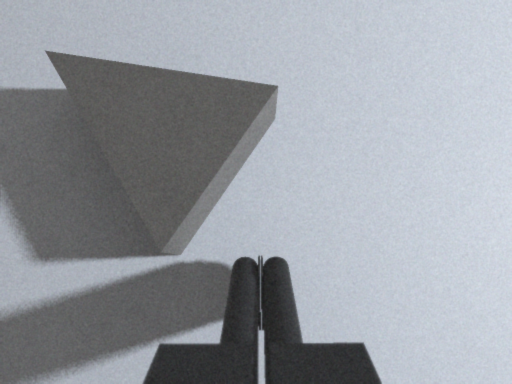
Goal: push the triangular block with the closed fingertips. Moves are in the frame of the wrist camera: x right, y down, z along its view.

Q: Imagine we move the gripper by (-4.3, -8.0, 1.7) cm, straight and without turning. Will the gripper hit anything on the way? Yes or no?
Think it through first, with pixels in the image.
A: Path of the gripper's tip: (260, 282) to (161, 87)
Height above the table: 0.8 cm to 0.8 cm
After 2.5 cm, a finger hits the triangular block at (206, 203).
Answer: Yes

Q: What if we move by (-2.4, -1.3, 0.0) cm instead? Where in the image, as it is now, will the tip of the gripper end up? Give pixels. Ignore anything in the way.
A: (199, 247)
